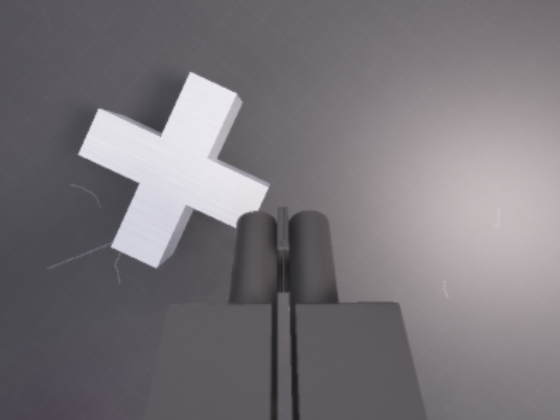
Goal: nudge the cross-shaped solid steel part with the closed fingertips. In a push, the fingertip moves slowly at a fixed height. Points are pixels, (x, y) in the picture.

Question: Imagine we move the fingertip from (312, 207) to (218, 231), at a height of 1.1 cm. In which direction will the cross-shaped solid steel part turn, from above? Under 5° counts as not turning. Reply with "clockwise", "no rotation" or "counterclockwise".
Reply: clockwise
